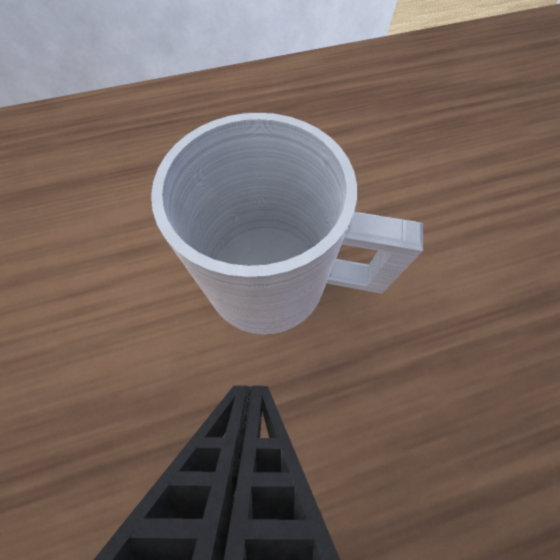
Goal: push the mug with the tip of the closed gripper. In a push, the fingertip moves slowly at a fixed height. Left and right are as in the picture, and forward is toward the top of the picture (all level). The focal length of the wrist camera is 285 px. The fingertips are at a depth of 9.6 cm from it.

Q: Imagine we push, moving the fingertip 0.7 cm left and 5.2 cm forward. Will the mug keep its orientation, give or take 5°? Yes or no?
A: No

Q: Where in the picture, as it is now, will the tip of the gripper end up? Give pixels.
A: [237, 254]

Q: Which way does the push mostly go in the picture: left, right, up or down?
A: up

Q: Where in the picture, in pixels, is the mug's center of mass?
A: [275, 250]

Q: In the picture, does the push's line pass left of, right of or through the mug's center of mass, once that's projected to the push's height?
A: Left of it

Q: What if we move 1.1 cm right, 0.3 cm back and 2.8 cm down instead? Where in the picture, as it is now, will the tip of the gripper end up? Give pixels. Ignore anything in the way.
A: [282, 401]

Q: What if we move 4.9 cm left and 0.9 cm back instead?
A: [98, 423]

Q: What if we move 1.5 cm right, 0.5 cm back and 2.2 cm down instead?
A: [293, 407]

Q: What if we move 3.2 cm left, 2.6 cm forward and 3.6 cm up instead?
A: [114, 277]

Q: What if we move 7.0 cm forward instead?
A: [257, 217]

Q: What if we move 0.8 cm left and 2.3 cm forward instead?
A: [231, 325]
